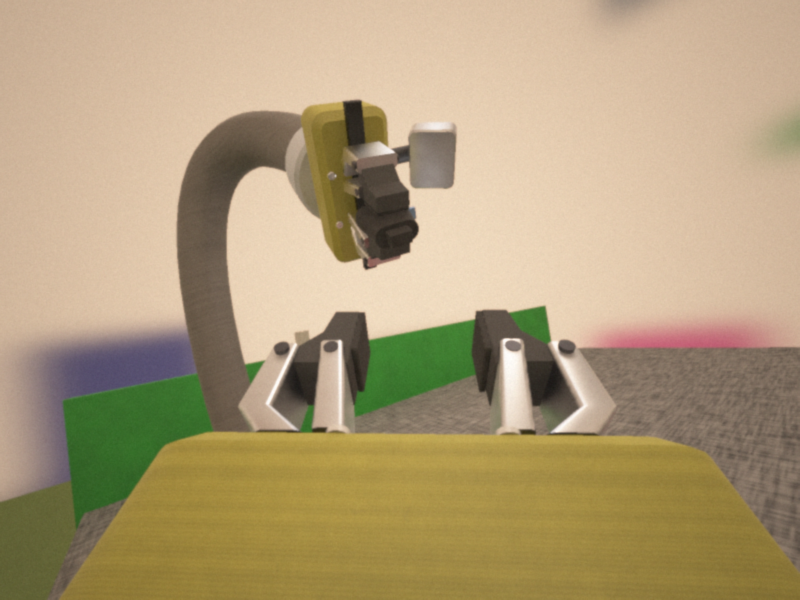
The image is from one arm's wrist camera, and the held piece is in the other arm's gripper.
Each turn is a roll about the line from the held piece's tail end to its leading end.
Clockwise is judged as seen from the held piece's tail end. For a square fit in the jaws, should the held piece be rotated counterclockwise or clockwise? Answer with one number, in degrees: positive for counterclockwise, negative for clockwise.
6

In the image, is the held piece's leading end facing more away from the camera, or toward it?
toward

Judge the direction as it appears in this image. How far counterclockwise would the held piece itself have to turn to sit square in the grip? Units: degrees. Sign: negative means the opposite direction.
-6

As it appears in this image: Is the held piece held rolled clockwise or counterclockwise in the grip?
counterclockwise
